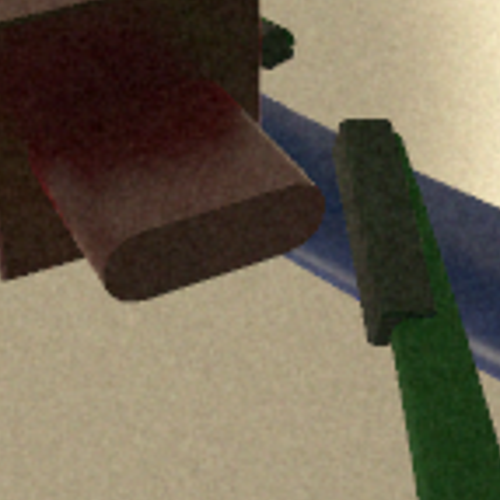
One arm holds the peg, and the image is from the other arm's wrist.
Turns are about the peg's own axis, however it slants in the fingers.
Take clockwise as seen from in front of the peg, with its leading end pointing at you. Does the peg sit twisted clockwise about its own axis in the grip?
yes
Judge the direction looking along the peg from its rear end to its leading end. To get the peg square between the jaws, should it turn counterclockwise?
no
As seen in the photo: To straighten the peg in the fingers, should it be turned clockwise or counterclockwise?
counterclockwise
